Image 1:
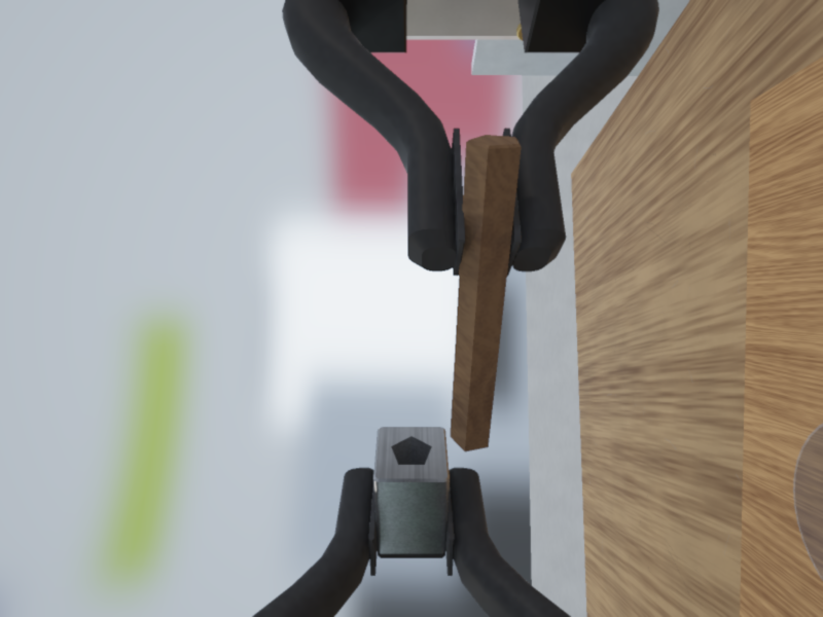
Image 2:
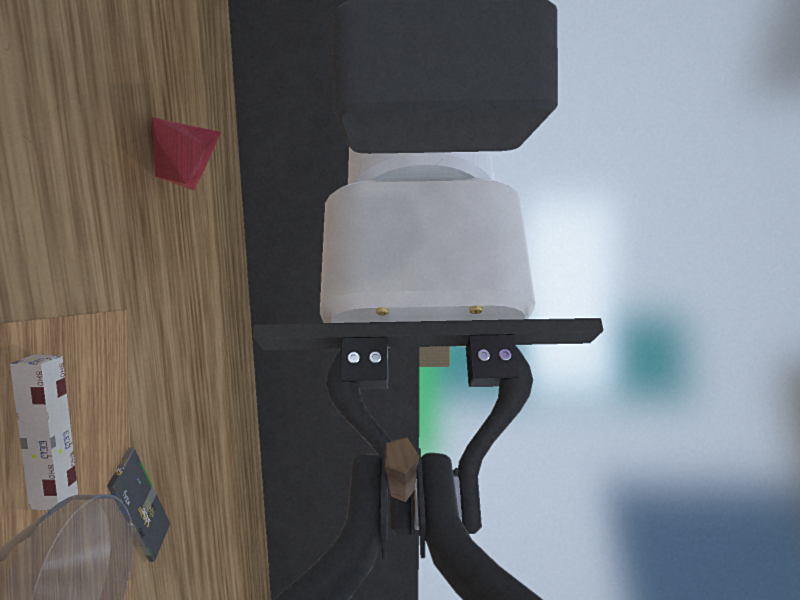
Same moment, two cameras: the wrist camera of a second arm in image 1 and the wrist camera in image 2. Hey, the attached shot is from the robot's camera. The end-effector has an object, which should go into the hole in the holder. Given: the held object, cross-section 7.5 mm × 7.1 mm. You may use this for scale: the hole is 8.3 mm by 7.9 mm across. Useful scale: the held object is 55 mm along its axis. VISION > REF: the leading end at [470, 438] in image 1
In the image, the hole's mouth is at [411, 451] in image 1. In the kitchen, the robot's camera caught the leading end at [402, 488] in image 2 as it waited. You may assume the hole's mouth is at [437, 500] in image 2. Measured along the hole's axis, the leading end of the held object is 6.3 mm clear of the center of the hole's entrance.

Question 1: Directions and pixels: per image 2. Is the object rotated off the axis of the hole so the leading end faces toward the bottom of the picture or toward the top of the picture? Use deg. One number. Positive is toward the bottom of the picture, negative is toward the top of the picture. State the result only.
1

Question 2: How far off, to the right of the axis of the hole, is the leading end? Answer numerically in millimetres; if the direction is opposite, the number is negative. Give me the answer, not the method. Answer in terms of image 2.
-11

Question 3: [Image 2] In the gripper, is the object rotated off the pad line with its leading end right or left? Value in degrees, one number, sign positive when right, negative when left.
0

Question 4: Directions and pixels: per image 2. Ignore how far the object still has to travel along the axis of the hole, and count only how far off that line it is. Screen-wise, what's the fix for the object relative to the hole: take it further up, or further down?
Take it further down on the screen.

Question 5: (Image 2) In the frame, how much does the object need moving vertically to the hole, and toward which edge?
3 mm, toward the bottom edge

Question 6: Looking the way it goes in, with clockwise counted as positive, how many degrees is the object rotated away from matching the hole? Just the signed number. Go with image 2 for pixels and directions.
-15

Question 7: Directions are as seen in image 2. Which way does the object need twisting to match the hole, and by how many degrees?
Clockwise, 15°
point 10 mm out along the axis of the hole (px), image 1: [411, 413]
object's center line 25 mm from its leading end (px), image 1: [479, 327]
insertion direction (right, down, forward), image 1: [0.00, 0.87, 0.49]
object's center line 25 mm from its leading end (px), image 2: [401, 476]
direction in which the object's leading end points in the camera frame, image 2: [0.01, 0.47, 0.88]
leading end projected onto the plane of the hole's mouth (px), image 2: [402, 491]
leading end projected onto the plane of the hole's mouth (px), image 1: [468, 462]
